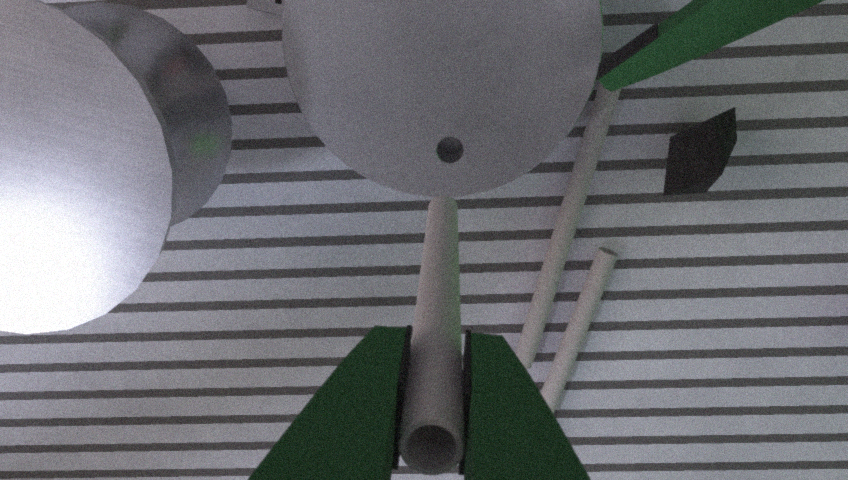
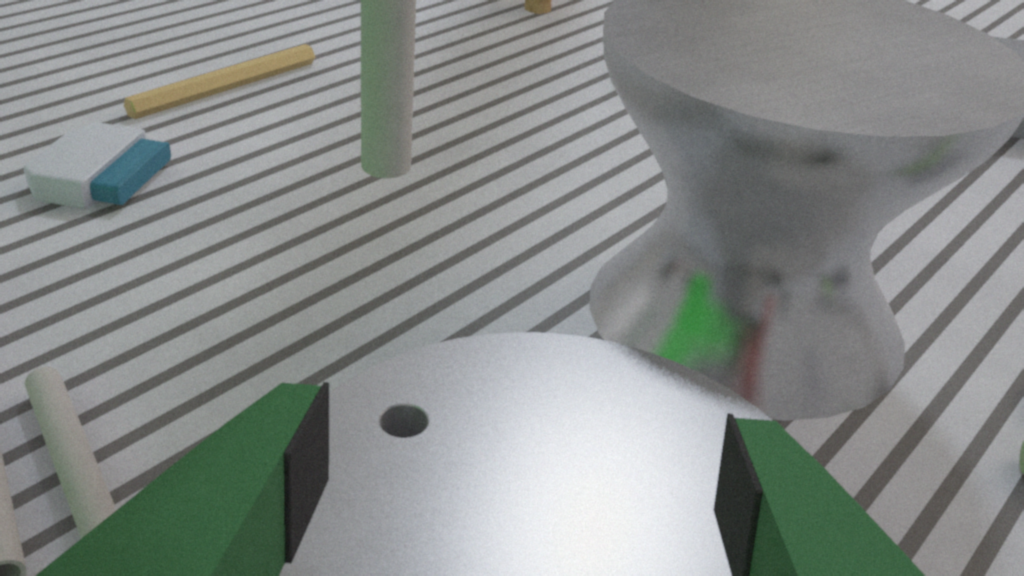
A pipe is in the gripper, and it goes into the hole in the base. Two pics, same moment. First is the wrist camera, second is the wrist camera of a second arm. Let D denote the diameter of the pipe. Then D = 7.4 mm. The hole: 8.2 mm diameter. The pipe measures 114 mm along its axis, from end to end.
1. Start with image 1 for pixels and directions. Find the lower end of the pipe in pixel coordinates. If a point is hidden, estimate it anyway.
(442, 209)
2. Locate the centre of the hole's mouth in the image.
(450, 150)
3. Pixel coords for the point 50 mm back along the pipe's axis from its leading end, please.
(439, 270)
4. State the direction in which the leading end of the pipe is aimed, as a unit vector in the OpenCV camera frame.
[0.03, -0.27, 0.96]
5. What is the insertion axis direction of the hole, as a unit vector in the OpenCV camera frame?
[0.05, -0.31, 0.95]
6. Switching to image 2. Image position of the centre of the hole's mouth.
(404, 420)
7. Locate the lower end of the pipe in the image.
(386, 165)
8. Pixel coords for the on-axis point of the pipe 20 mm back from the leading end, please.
(387, 37)
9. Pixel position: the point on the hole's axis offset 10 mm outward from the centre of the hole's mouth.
(404, 375)
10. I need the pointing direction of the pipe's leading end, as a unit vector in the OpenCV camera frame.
[-0.09, 0.80, 0.60]
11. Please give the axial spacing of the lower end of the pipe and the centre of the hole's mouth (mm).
46 mm
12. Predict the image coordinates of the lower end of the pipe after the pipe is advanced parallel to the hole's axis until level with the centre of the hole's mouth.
(387, 401)
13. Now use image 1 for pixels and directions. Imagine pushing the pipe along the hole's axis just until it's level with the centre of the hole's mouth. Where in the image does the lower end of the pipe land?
(446, 168)
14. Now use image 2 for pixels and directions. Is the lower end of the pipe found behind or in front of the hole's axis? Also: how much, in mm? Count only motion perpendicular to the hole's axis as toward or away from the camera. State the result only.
behind, 5 mm
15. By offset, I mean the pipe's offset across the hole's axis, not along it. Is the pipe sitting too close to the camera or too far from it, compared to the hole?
Too far
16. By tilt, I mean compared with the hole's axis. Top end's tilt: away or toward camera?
toward
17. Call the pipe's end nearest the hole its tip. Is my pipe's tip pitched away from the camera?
Yes.
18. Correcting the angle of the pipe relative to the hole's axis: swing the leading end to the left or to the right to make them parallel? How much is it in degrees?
right, 1°
